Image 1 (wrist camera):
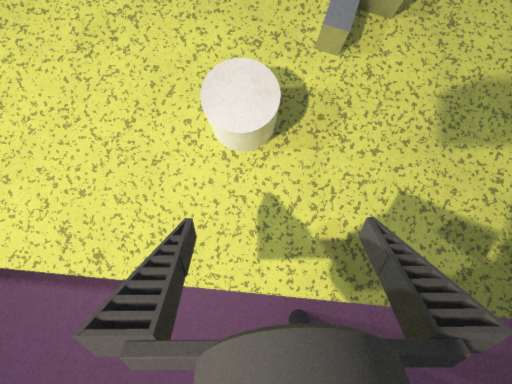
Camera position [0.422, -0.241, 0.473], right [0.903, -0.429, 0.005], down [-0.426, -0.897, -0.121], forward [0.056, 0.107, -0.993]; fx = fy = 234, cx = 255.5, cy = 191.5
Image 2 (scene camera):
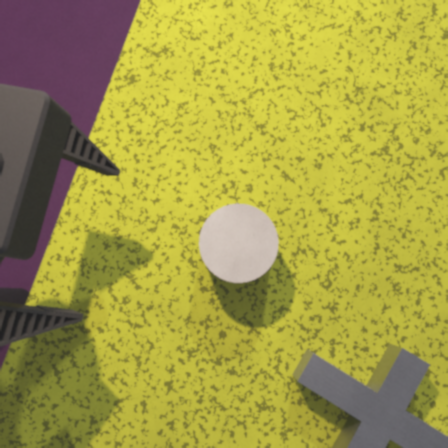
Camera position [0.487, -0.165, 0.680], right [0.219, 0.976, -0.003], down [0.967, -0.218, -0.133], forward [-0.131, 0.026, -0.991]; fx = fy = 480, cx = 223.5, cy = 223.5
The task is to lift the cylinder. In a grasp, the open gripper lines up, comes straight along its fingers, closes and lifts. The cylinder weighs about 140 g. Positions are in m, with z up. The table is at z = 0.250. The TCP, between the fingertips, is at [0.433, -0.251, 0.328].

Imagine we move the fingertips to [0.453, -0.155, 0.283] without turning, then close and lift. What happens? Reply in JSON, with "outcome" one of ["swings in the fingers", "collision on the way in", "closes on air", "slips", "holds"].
{"outcome": "holds"}
